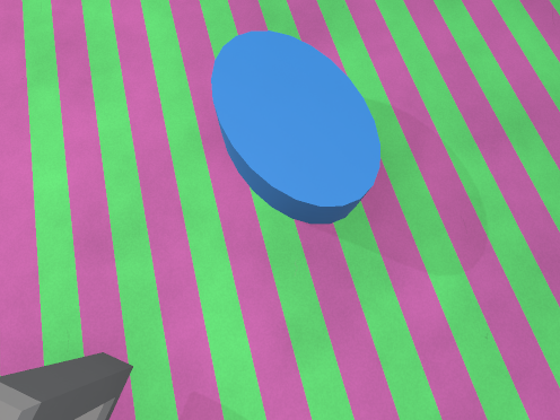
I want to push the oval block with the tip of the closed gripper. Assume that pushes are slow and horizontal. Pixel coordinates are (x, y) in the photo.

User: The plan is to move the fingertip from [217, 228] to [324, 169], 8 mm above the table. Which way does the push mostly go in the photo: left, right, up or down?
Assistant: right

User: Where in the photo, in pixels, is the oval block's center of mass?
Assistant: [290, 127]

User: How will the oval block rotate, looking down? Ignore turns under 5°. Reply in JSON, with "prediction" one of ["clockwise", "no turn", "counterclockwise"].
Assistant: {"prediction": "counterclockwise"}
